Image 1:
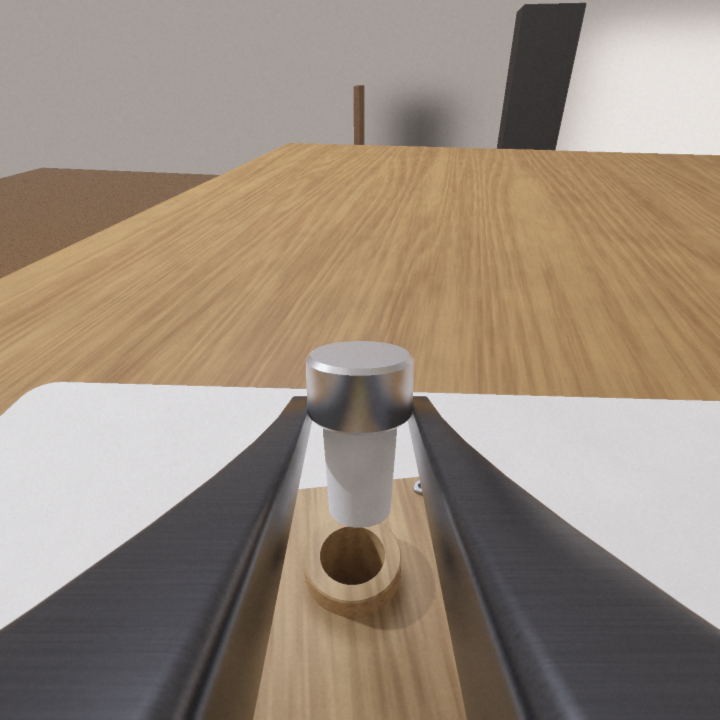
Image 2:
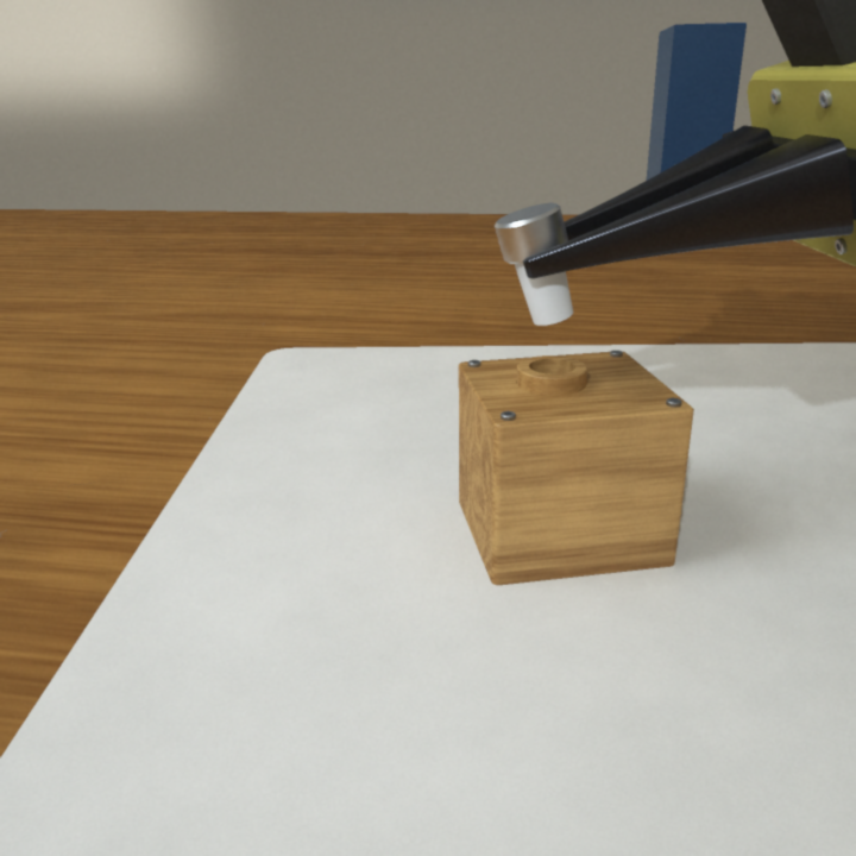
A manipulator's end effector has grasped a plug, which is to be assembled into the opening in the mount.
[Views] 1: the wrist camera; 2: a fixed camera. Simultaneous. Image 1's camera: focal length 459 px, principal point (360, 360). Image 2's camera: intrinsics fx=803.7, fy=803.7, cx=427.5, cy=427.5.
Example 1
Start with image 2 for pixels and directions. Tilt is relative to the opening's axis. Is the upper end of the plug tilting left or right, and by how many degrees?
Left, 16 degrees

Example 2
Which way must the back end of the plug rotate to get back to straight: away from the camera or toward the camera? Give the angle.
Away from the camera, 3°

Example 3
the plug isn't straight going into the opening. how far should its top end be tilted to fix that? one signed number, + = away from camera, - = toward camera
+3°

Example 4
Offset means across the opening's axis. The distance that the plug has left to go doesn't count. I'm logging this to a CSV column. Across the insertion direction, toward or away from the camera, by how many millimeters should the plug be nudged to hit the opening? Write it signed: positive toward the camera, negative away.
1.9

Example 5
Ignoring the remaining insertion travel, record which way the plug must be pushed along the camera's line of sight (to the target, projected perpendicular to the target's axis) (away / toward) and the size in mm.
Toward, 1.9 mm

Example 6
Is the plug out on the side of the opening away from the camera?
Yes
